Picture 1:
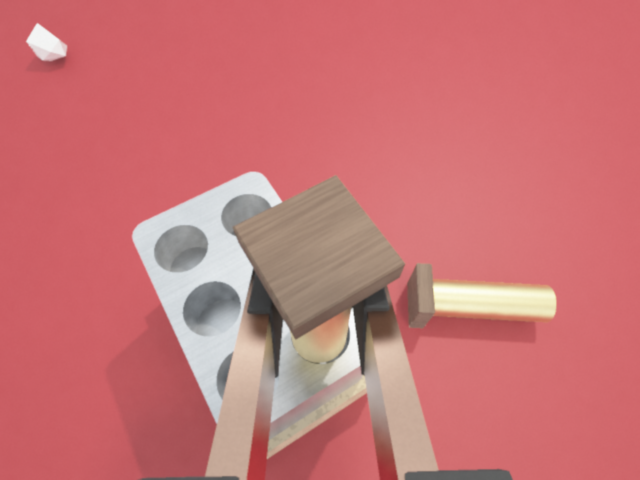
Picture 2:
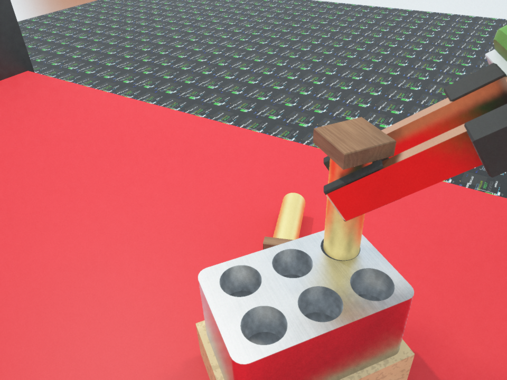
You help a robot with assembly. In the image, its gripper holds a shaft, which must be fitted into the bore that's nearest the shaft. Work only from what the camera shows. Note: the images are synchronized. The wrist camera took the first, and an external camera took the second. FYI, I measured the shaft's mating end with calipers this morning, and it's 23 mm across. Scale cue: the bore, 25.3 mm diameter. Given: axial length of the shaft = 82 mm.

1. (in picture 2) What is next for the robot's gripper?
It's lined up and straight, so guide it straight in.
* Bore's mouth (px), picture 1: (320, 333)
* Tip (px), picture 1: (318, 335)
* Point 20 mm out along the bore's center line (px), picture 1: (320, 319)
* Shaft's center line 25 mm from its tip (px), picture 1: (318, 316)
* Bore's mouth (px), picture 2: (340, 246)
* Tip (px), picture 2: (341, 247)
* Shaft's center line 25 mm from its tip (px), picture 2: (344, 217)
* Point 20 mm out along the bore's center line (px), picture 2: (342, 223)
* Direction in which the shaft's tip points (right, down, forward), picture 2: [0.03, 0.82, 0.57]
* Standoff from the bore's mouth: 0.2 mm
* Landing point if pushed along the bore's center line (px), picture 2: (341, 247)
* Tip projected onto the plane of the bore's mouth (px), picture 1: (318, 335)
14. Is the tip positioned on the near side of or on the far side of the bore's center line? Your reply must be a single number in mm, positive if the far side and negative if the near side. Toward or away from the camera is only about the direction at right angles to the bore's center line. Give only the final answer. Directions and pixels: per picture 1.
-0.6
